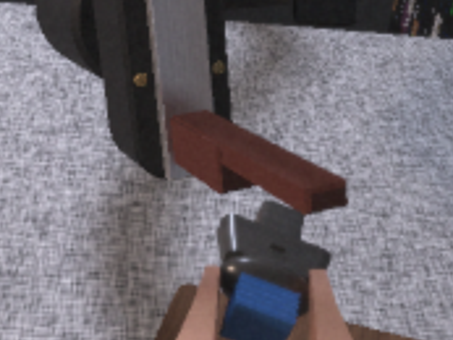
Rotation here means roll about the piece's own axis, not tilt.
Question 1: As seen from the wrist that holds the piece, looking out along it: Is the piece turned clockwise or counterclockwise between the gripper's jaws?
Clockwise
